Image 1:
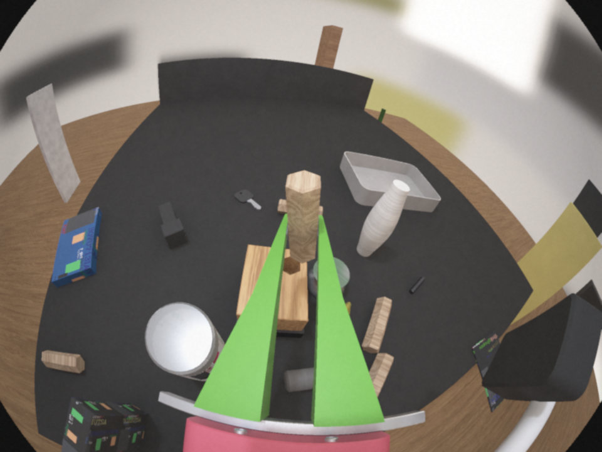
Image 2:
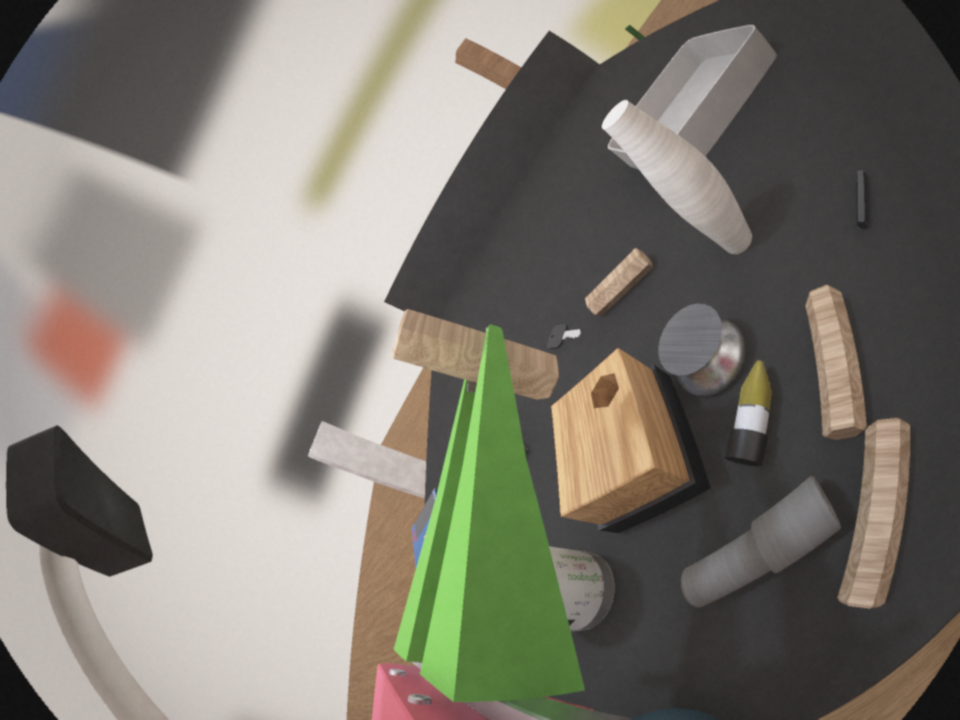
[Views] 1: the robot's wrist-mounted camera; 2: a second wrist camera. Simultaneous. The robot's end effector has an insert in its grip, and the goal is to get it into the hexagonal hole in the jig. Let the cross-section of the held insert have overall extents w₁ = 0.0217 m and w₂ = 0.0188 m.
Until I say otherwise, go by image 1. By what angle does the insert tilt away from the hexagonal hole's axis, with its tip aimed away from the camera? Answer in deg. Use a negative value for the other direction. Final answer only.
3

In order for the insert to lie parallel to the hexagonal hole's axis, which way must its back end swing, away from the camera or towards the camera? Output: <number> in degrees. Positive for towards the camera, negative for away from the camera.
-3

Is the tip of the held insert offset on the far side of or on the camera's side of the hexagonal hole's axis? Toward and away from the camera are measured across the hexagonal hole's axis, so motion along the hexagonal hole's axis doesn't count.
camera's side

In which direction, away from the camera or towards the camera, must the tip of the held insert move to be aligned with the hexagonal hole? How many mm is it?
away, 16.0 mm

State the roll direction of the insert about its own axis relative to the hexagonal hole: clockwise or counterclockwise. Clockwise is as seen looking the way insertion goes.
clockwise

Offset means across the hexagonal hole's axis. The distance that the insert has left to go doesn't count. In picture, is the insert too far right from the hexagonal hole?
Yes
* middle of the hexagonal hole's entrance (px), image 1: (290, 265)
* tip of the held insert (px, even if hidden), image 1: (302, 252)
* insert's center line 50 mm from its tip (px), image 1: (303, 203)
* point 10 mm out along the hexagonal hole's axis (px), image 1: (291, 259)
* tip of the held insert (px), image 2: (548, 378)
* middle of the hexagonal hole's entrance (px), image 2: (604, 390)
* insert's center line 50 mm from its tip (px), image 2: (439, 346)
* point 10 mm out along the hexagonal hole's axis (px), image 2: (591, 384)
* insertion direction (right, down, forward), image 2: [0.86, 0.40, 0.32]
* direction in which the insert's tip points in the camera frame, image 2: [0.94, 0.28, 0.22]
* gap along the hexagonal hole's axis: 44.7 mm
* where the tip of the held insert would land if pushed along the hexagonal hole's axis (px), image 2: (615, 411)
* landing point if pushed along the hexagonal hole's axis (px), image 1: (294, 280)
